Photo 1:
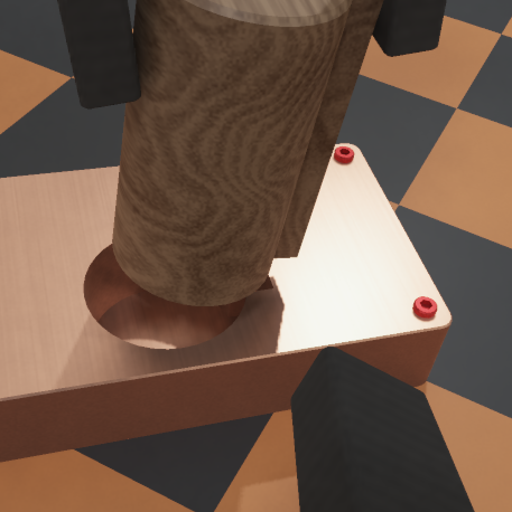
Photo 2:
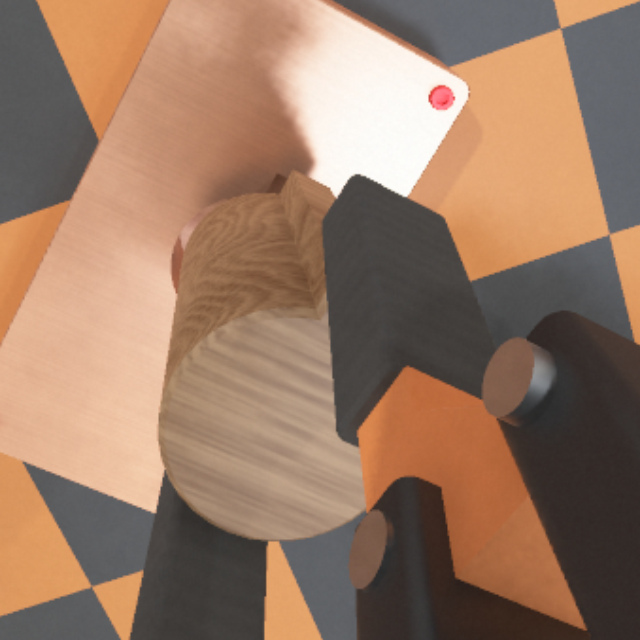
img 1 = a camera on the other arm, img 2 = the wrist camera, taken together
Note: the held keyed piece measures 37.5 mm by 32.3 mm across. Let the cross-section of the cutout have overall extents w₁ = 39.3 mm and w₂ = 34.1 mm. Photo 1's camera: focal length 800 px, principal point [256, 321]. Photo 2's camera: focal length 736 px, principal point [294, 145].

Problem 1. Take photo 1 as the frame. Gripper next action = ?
Swing the held keyed piece's tail end 7° to the left, pivoting on its tip. Move the held keyed piece 5.3 mm to the left and 1.1 mm toward the viewer. Then guide it straight in.
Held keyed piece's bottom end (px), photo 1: [192, 250]
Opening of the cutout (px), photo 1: [166, 285]
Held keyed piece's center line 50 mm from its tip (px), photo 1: [239, 21]
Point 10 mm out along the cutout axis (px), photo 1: [166, 251]
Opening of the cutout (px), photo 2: [249, 269]
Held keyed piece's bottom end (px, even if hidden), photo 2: [261, 268]
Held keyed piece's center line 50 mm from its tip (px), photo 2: [281, 394]
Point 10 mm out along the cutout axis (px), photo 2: [248, 291]
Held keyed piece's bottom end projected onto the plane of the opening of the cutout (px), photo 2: [261, 249]
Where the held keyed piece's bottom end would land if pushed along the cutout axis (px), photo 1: [191, 282]
